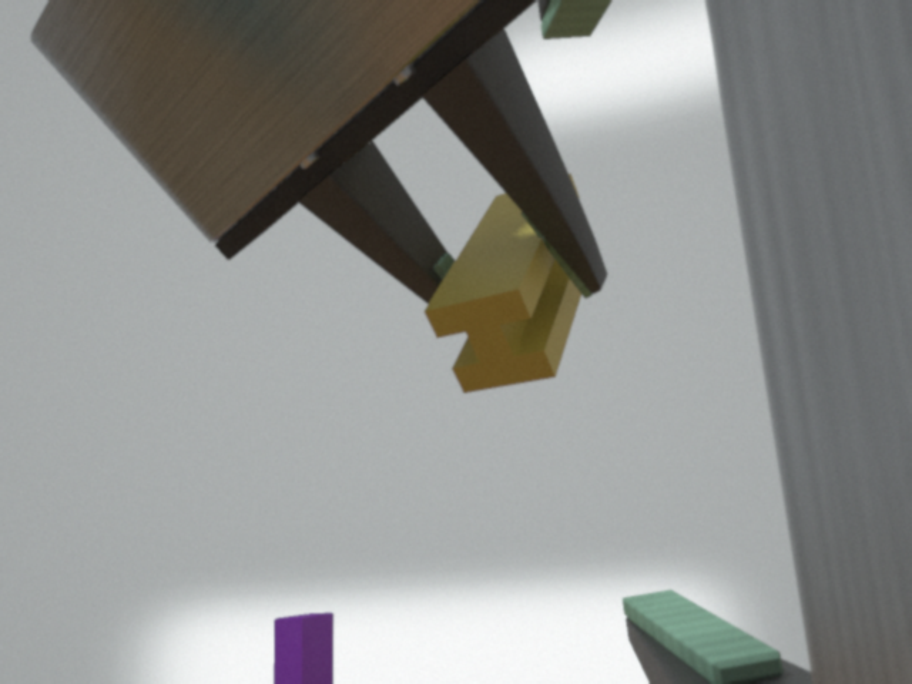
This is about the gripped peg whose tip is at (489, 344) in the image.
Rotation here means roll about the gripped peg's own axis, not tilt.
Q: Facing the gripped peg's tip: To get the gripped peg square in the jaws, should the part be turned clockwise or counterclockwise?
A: counterclockwise
